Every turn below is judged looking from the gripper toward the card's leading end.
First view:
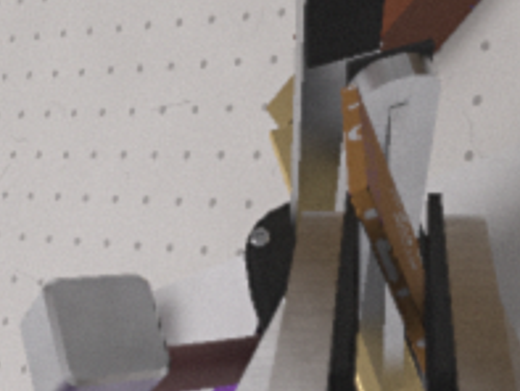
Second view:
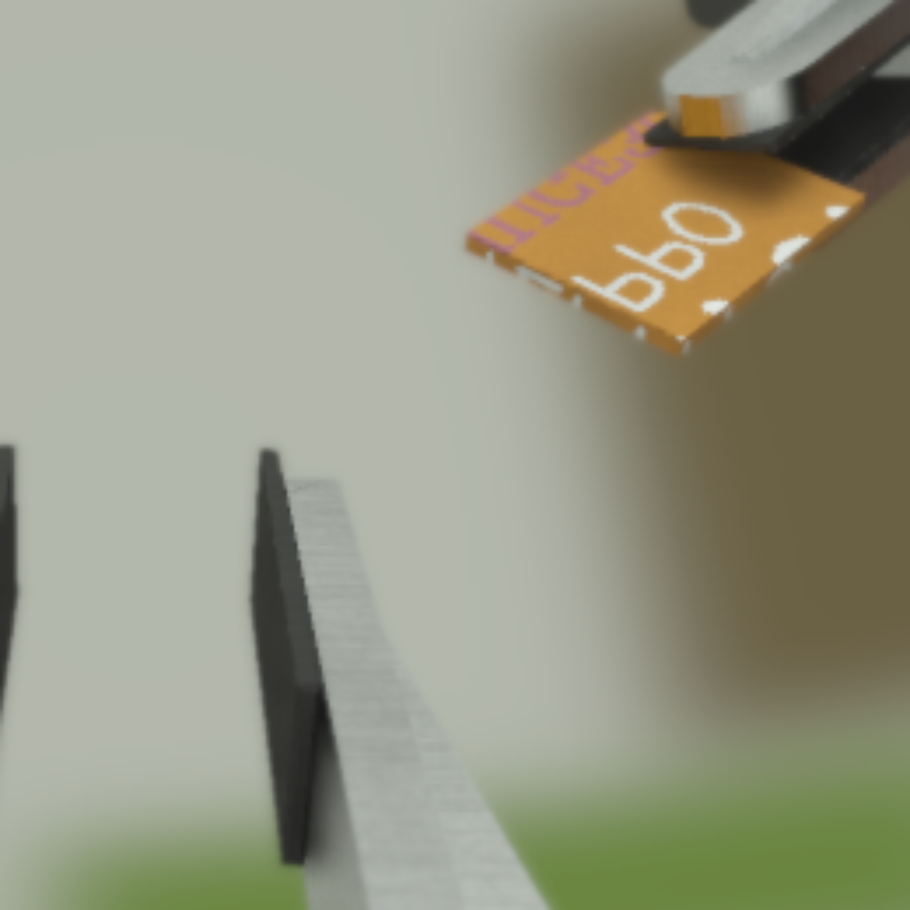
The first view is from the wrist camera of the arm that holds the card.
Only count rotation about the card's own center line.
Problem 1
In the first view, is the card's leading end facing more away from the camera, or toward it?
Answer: away
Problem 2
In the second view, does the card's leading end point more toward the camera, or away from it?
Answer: toward
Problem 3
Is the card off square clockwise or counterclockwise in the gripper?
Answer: counterclockwise
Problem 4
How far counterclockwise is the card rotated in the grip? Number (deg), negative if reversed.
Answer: +21
